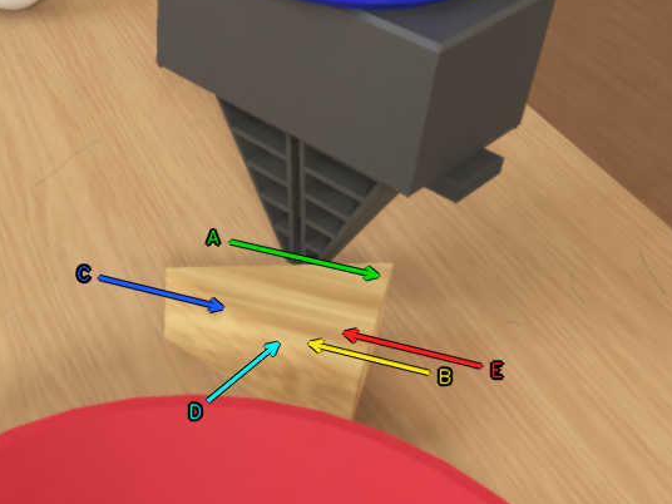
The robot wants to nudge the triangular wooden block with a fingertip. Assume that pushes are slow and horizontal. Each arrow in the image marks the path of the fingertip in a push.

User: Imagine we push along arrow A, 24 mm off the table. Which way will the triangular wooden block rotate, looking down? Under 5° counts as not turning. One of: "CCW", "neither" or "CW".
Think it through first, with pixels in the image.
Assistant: The push goes from (231, 242) to (376, 275).
In the image, it goes mostly right.
The center of mass is at (299, 336). Projected to the push's height, it's at (302, 312).
The push's line passes above the center of mass.
Pushing right, above the center of mass, turns it clockwise.
Answer: CW
